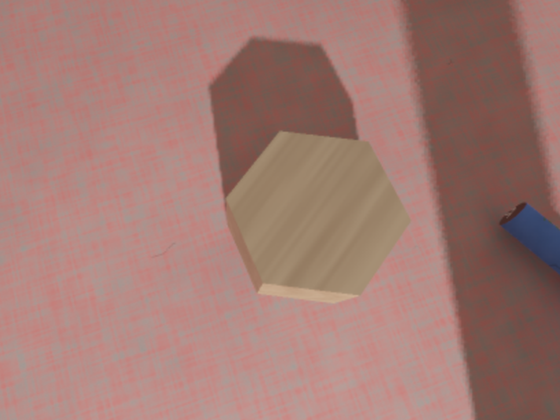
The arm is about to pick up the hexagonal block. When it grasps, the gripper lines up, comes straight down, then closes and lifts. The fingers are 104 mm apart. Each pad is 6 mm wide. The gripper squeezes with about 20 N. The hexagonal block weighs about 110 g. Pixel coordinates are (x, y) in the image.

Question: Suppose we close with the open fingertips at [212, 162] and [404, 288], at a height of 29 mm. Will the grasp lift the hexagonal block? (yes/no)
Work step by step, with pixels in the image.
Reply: Way in: clear.
The fingers overlap it by 15 mm from their tips.
Width at the pads: 67 mm
Once gripped, the pads press on it head-on.
Weight: about 110 g
Center of mass: [308, 223], 3 mm horizontally from the middle of where it's gripped
The pads can hold that.
Answer: yes
